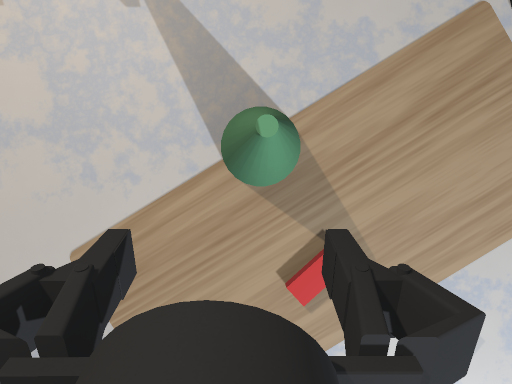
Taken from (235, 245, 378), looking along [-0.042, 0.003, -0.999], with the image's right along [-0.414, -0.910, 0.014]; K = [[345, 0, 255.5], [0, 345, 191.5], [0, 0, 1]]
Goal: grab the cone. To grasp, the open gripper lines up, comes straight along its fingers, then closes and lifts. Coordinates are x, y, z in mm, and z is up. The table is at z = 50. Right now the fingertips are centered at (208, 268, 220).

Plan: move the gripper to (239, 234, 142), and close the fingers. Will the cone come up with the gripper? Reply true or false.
false
